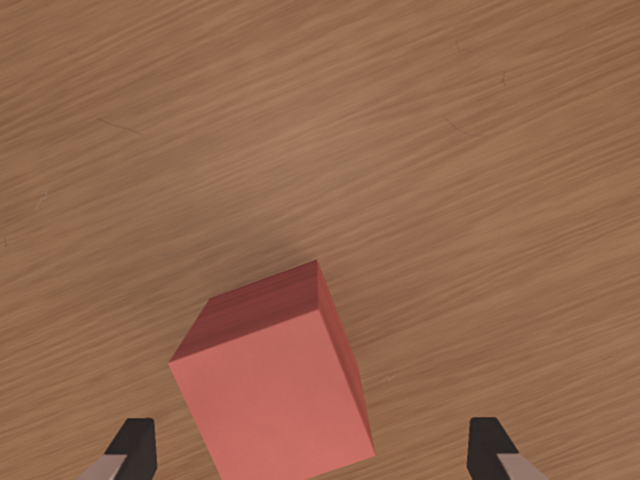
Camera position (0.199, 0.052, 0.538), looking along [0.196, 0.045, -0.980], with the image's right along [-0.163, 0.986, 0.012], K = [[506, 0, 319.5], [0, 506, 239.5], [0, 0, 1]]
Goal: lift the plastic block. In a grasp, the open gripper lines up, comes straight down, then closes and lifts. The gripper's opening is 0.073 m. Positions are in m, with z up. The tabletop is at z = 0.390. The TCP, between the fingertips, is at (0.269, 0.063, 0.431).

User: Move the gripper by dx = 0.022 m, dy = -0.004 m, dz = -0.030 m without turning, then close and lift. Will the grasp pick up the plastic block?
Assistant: No

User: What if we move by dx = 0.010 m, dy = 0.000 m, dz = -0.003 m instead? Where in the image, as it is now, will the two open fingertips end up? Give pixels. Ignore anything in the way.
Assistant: (155, 473) and (455, 472)
